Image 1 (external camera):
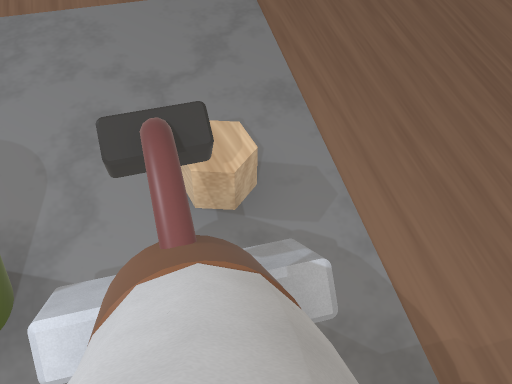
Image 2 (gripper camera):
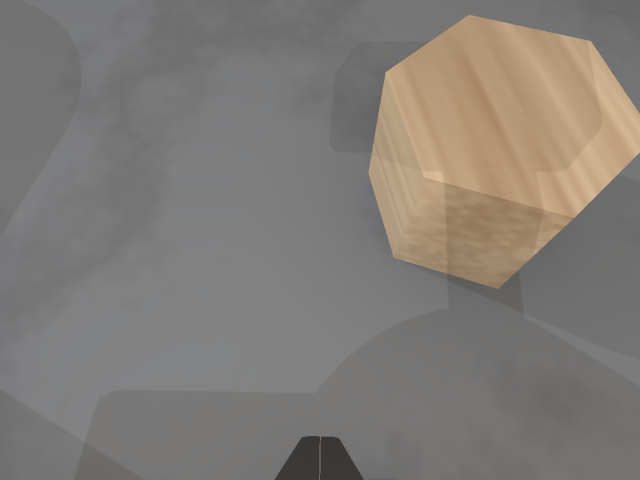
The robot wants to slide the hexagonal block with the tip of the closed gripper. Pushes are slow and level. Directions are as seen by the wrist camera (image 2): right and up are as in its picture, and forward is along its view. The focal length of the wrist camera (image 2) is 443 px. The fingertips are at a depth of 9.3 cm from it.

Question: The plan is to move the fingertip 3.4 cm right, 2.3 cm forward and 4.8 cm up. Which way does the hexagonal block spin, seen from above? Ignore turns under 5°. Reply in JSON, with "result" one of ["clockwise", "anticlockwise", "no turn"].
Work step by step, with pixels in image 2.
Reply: The push goes from (320, 443) to (449, 222).
In image 2, it goes mostly up.
The center of mass is at (484, 158). Projected to the push's height, it's at (472, 178).
The push's line passes through the center of mass.
Pushing up, through the center of mass, slides it with almost no turn.
Answer: {"result": "no turn"}
